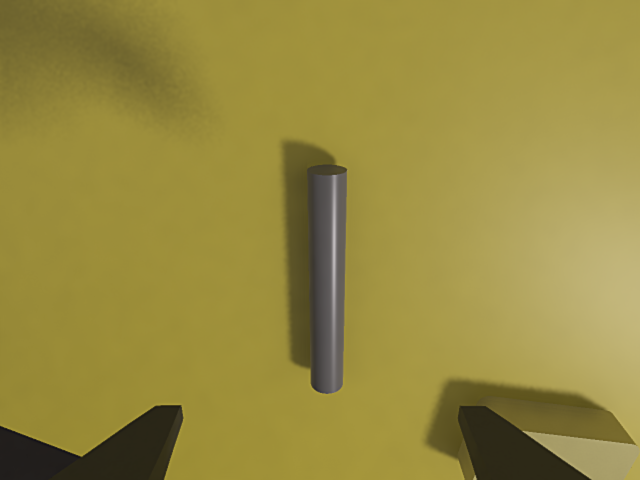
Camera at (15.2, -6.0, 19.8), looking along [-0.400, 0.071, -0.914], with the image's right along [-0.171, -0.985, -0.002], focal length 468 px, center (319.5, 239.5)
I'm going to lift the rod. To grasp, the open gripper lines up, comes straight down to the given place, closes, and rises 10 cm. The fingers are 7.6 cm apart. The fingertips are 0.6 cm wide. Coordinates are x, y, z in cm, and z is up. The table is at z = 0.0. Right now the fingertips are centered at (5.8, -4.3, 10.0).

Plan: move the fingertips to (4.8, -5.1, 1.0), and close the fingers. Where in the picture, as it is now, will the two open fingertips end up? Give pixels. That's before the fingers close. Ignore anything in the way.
(257, 279) and (423, 279)

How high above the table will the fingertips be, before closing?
1.0 cm

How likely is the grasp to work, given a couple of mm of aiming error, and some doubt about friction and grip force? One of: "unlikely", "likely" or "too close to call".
too close to call

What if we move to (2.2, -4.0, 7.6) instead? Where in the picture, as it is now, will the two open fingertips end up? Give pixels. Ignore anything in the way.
(221, 437) and (436, 438)

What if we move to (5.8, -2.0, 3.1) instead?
(172, 295) and (356, 295)
